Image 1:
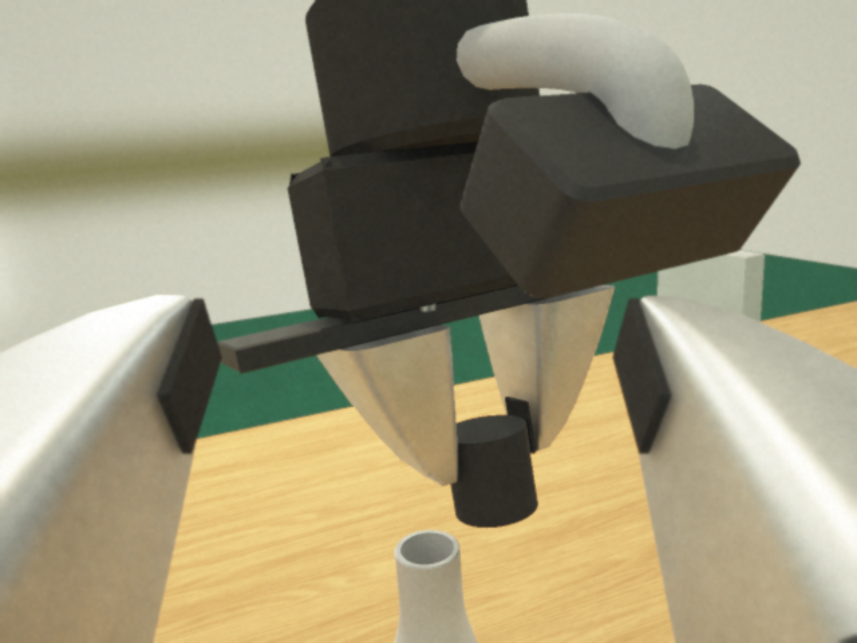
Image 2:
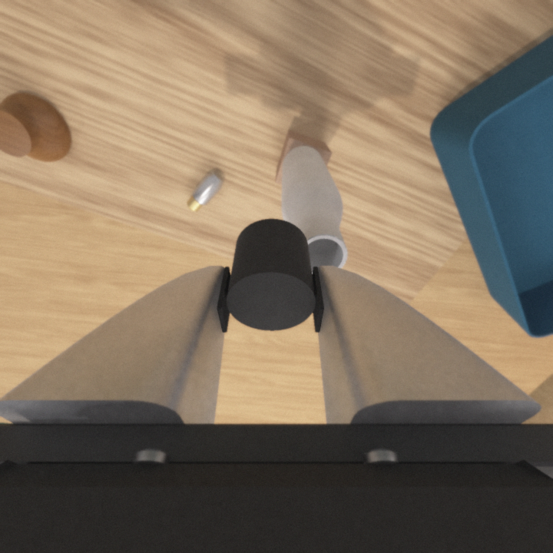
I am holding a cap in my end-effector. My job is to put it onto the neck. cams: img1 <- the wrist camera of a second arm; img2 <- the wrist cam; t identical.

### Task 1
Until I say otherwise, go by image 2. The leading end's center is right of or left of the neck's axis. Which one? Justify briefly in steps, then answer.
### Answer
Leading end at (272, 249), neck at (322, 257)
Gap along the axis ≈ 10.9 mm
Pushed straight on, it lands at (273, 235)
Its miss has a component of 47.2 px left
Scale that way ≈ 2.62 px/mm
Offset = 47.2 / 2.62 = 18.0 mm
Answer: left
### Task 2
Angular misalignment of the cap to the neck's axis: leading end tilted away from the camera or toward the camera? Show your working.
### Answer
If it were straight, the cap would be seen about 29° from end-on
It's seen about 38° from end-on
Its tail end leans 38 - 29 = 9° away from the camera, so its leading end points toward the camera
Answer: toward
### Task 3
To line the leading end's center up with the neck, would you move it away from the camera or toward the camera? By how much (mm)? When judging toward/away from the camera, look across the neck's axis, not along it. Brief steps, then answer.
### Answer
Image 2: leading end at (272, 249), neck at (322, 257)
Image 1: leading end at (496, 508), neck at (427, 548)
Let g be the gap along the axis, d the offset away from image 2's camera, and s the offset to the right in image 2
s ≈ -18.0 mm
In image 2 it looks -6.4 mm out along the axis: 0.52 g + 0.84 d + 0.13 s = -6.4
In image 1 it looks 9.1 mm out along the axis: 0.83 g + 0.47 d - 0.3 s = 9.1
Solving: g = 11.1 mm, d = -11.7 mm
Answer: away, 11.7 mm
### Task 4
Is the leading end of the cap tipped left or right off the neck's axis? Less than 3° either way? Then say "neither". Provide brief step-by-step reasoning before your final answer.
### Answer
Leading end at (272, 249)
20 mm back along its center line: (271, 291)
If it were straight, that would be at (269, 283)
The difference has a component of 0.2 px right
At about 3.46 px/mm, that's 0.2 / 3.46 = 0.1 mm
Its tail end leans asin(0.1 / 20) = 0° that way
Answer: neither
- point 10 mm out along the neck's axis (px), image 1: (424, 518)
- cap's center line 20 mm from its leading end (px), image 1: (486, 444)
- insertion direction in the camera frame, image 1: [0.07, 0.96, 0.26]
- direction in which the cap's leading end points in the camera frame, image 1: [0.17, 0.98, 0.14]
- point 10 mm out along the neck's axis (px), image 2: (325, 271)
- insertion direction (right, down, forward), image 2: [0.02, -0.57, 0.82]
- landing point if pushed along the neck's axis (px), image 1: (498, 541)
